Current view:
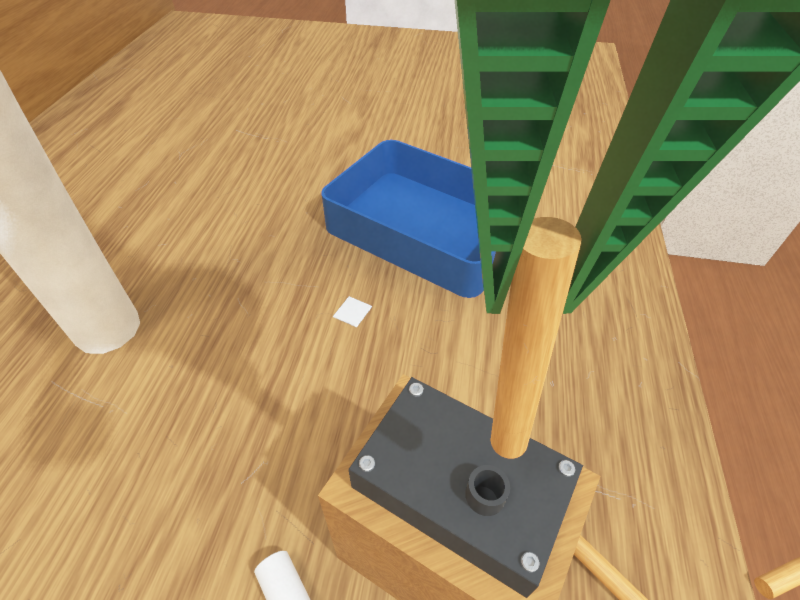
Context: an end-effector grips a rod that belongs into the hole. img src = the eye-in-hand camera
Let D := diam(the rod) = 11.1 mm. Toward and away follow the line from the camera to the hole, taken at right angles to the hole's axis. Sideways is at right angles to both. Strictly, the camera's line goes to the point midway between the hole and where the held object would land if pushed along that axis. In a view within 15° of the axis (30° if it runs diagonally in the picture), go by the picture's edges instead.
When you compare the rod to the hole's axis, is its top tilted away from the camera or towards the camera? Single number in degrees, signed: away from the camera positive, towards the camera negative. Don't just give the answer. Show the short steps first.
Leading end at (508, 441)
50 mm back along its center line: (527, 347)
If it were straight, that would be at (547, 345)
The difference has a component of 8.1 px towards the camera
At about 3.38 px/mm, that's 8.1 / 3.38 = 2.4 mm
Its top leans asin(2.4 / 50) = 3° that way, so its leading end points away from the camera
So: -3

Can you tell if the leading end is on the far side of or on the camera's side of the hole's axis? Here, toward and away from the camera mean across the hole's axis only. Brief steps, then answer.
Leading end at (508, 441), hole at (489, 484)
Gap along the axis ≈ 41.2 mm
Pushed straight in, it lands at (489, 490)
Its miss has a component of 5.0 px towards the camera
Scale that way ≈ 2.57 px/mm
Offset = 5.0 / 2.57 = 1.9 mm
So: camera's side

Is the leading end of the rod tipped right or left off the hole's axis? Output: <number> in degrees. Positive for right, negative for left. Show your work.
Leading end at (508, 441)
50 mm back along its center line: (527, 347)
If it were straight, that would be at (547, 345)
The difference has a component of 18.0 px left
At about 4.53 px/mm, that's 18.0 / 4.53 = 4.0 mm
Its top leans asin(4.0 / 50) = 5° that way, so its leading end points right
So: +5
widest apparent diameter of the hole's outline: 33 px
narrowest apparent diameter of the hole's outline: 29 px
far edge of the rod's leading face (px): (514, 426)
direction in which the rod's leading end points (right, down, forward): [0.09, 0.65, 0.76]
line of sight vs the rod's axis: 26 degrees
